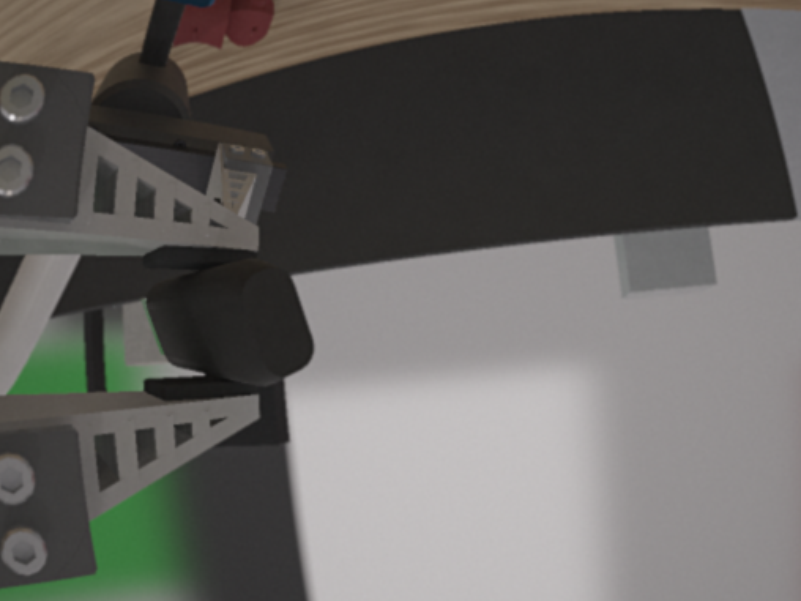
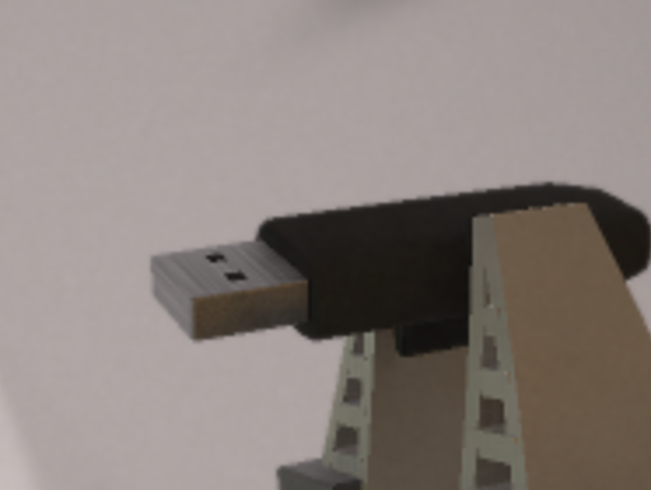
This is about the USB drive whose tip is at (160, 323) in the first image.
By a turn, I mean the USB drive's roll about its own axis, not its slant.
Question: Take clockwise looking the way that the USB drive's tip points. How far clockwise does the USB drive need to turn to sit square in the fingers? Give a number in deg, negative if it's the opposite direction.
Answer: 22
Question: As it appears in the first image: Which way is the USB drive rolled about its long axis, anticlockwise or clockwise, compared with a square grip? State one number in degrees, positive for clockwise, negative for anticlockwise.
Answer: -22
